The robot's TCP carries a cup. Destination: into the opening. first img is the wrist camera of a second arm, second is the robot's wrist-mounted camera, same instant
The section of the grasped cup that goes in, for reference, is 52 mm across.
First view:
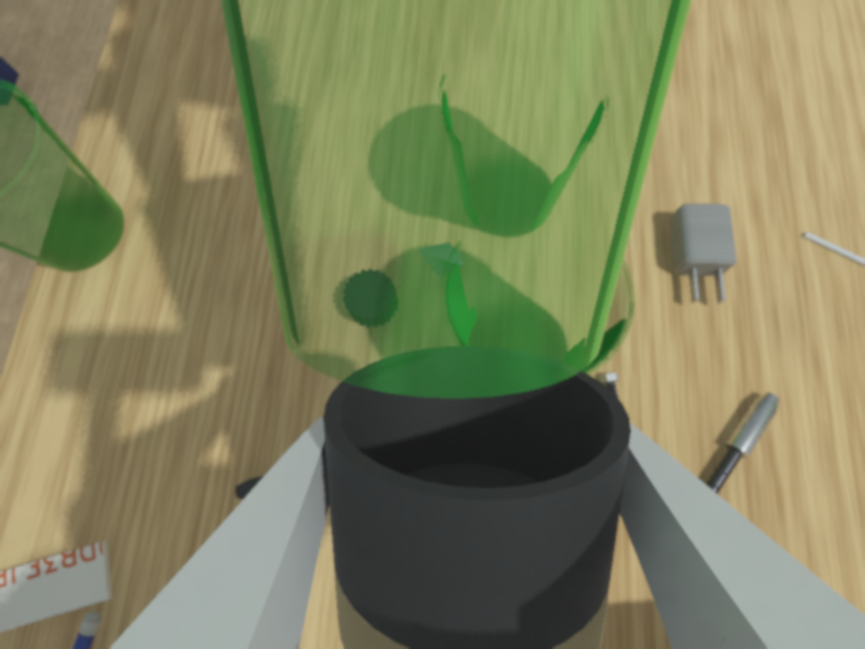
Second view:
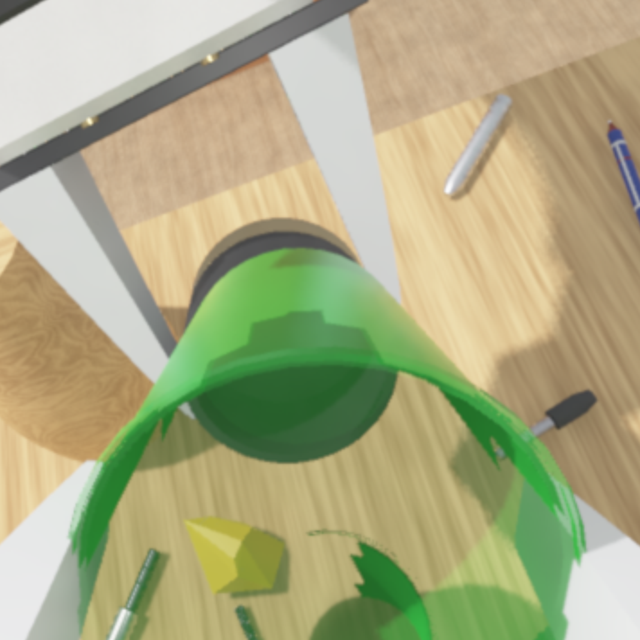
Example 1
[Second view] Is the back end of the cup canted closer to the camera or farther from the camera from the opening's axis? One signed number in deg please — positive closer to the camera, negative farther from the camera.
1

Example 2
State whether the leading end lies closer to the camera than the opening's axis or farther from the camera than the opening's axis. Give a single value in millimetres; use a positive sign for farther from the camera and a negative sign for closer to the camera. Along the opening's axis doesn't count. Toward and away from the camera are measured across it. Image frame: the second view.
-15.1

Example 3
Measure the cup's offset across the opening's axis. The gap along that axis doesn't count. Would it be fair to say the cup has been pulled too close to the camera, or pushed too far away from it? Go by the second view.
pulled

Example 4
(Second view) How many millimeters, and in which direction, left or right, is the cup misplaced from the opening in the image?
2.9 mm, right

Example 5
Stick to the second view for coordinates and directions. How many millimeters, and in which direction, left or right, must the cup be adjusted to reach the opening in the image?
2.9 mm, left

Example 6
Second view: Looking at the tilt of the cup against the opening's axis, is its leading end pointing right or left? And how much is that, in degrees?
2° right
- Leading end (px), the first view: (441, 322)
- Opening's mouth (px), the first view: (474, 404)
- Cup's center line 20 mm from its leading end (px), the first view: (445, 203)
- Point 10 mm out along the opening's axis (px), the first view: (475, 359)
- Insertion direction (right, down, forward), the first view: [0.00, 0.94, 0.34]
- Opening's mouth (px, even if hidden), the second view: (288, 369)
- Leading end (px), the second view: (297, 351)
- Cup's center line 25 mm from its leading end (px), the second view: (302, 398)
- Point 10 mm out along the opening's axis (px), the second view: (290, 384)
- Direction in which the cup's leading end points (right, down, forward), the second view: [0.04, -0.35, 0.93]
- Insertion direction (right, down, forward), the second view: [0.01, -0.36, 0.93]
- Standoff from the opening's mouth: 23.1 mm
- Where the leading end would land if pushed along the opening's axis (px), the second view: (291, 317)
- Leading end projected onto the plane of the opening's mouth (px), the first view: (440, 440)

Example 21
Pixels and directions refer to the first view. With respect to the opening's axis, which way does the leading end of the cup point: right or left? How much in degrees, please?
1° left

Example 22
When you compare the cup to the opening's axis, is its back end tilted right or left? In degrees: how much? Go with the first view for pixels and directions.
1° right

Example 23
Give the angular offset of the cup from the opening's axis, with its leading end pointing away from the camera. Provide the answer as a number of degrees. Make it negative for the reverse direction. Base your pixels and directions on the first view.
1
